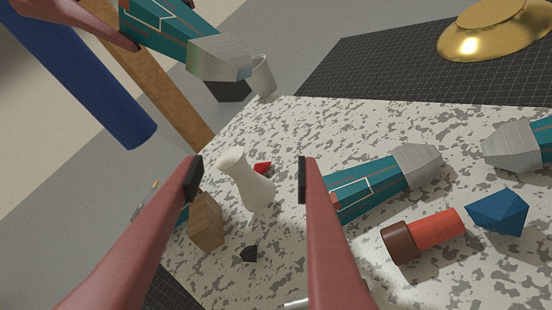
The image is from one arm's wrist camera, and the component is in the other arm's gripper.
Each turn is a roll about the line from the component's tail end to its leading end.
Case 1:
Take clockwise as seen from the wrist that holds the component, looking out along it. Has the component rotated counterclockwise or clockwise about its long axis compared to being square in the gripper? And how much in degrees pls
Counterclockwise, 29 degrees
